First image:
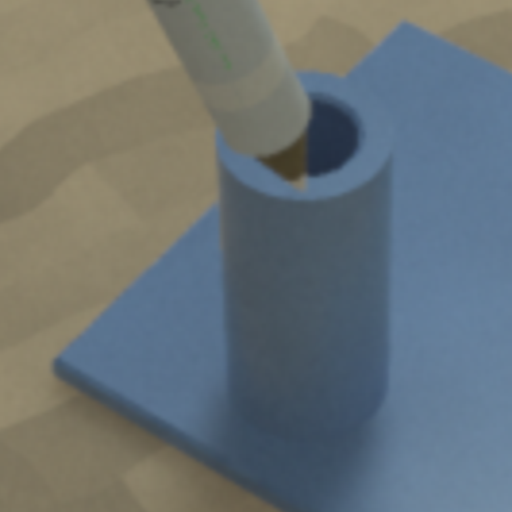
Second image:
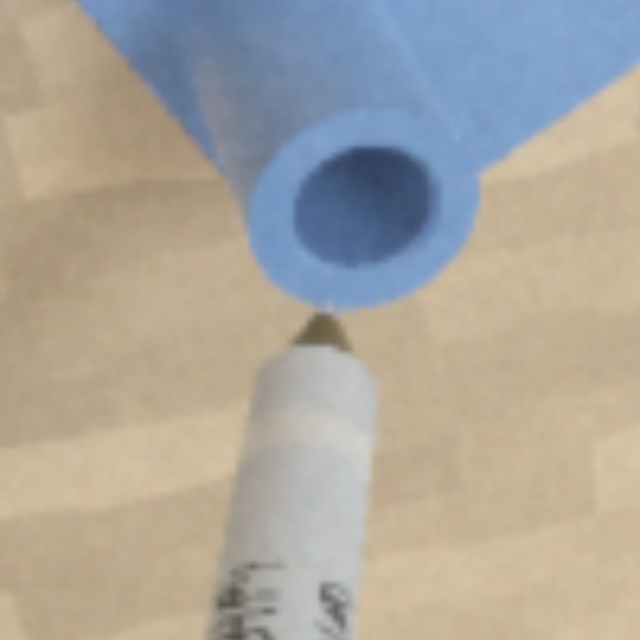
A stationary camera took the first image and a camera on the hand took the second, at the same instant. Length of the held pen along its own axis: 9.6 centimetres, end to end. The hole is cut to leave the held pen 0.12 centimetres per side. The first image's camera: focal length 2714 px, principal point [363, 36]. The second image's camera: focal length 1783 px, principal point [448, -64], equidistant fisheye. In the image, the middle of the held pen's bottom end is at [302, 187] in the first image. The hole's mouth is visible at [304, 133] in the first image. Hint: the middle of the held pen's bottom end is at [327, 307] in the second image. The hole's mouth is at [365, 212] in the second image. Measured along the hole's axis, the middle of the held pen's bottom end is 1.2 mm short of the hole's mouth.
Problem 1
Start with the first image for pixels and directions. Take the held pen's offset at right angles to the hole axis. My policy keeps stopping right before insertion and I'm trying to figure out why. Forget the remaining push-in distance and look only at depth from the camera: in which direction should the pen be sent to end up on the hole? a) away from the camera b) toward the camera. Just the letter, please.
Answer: a

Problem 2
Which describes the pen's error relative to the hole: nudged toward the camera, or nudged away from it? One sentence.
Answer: It's nudged toward the camera.
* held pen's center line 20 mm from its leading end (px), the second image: [307, 445]
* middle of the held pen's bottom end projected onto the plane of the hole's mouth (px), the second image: [324, 299]
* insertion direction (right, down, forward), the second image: [-0.29, -0.41, 0.87]
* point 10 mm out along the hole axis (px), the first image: [303, 74]
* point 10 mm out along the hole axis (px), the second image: [394, 275]

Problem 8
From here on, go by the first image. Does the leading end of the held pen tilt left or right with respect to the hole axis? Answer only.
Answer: right

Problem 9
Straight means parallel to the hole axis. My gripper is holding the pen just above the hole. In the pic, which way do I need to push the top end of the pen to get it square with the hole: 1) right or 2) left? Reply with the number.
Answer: 1

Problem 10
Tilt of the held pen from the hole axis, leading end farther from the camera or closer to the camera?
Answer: farther

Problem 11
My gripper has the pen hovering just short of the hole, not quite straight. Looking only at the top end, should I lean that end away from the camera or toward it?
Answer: Away from the camera.
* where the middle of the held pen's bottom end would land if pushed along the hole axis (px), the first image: [302, 194]
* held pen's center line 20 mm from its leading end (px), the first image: [245, 81]
